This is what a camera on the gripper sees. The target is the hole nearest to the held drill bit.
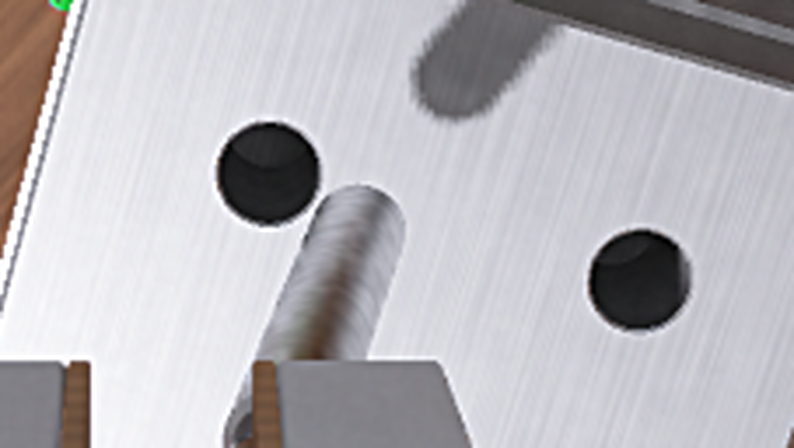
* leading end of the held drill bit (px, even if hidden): (359, 227)
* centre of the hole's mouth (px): (269, 174)
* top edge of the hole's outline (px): (269, 123)
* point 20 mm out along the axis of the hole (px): (268, 246)
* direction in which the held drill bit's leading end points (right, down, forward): [0.16, -0.39, 0.91]
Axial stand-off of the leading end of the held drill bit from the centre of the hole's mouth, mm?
Unclear from nearly end-on: about 7 to 28 mm. A side view would help.
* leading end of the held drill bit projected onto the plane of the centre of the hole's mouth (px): (355, 188)
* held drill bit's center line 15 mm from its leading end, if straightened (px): (366, 288)
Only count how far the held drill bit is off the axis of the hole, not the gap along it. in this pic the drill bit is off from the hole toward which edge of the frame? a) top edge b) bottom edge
b
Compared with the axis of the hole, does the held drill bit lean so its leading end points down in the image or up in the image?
up
